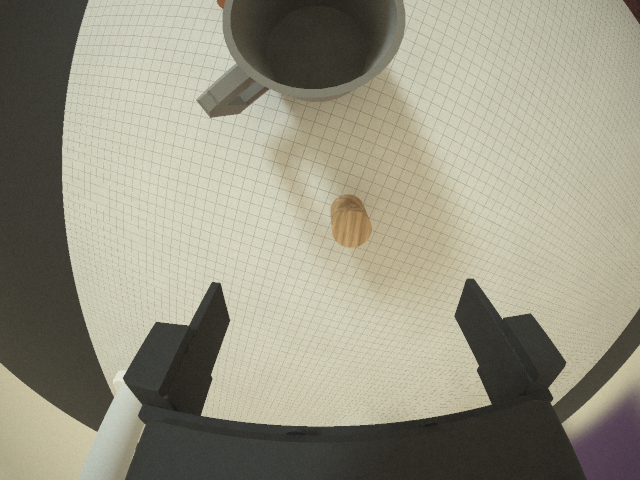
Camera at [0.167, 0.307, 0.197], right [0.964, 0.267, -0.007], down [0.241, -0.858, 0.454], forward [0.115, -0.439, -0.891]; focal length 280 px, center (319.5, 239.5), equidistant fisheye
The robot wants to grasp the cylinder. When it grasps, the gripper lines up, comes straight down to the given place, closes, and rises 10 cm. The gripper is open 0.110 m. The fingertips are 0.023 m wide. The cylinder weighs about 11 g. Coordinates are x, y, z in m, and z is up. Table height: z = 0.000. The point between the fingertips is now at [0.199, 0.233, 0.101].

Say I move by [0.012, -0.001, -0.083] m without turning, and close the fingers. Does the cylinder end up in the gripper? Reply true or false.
true
